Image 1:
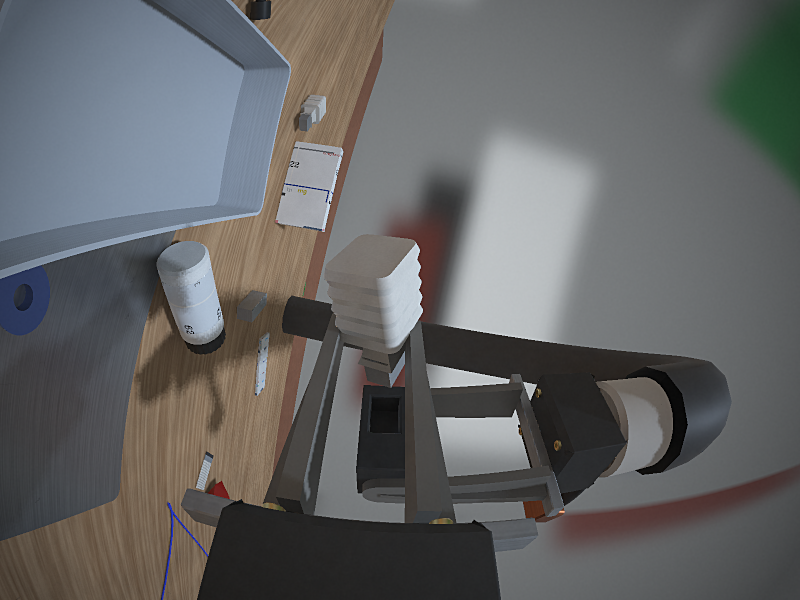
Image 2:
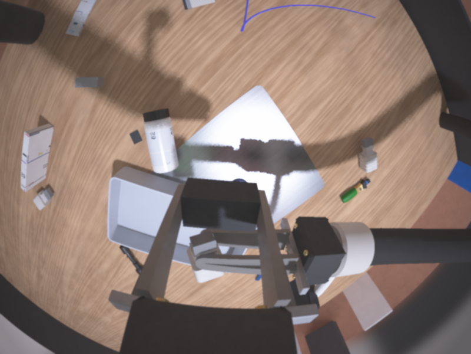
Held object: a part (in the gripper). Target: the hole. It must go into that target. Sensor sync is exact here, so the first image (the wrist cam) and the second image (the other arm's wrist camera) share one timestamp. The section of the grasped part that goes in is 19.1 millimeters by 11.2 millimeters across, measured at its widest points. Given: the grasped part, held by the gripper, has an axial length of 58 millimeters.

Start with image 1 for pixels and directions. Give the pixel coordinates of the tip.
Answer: (388, 369)
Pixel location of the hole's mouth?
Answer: (385, 413)
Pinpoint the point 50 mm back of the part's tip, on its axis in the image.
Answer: (374, 273)
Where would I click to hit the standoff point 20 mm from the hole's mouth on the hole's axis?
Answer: (387, 384)
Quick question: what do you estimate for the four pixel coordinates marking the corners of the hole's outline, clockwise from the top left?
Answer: (371, 395), (399, 396), (400, 432), (369, 430)
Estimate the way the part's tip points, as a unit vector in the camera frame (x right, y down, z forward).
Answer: [0.08, 0.81, 0.59]
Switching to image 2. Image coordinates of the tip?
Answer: (202, 238)
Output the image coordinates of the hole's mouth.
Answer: (211, 217)
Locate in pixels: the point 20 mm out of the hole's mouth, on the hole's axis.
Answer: (210, 236)
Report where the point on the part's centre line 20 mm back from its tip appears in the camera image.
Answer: (204, 251)
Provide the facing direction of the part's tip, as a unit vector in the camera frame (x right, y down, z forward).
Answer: [0.03, -0.78, -0.62]
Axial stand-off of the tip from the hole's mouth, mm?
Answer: 22.5 mm
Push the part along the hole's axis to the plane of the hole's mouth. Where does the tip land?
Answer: (201, 217)
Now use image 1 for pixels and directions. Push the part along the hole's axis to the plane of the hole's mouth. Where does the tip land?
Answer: (386, 402)
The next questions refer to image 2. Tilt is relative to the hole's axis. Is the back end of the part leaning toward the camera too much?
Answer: No
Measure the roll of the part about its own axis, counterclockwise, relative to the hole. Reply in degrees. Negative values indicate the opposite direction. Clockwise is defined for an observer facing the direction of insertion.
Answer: -24
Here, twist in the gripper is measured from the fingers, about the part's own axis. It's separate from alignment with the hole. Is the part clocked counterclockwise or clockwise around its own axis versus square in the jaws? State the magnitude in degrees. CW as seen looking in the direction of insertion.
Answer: Clockwise, 23 degrees
